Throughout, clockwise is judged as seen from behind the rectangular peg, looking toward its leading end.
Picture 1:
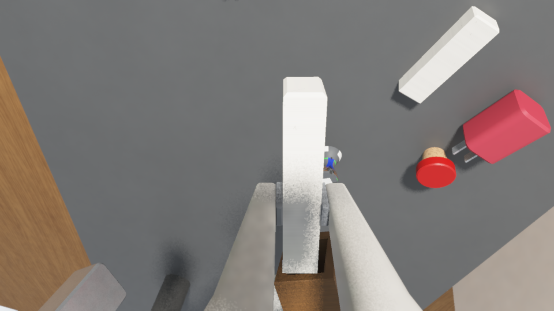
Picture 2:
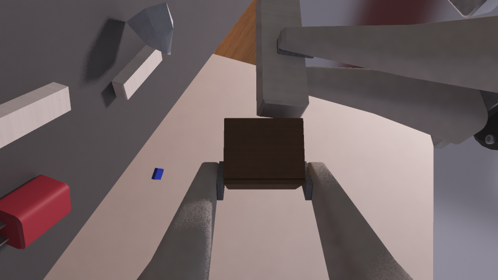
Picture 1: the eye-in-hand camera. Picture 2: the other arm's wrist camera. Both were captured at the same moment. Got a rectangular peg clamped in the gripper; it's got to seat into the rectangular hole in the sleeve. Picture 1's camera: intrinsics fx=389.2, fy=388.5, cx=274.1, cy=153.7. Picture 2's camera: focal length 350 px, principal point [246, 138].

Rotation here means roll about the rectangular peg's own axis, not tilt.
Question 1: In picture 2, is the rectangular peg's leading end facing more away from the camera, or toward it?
Toward
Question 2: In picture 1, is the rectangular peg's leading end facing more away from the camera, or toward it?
Away
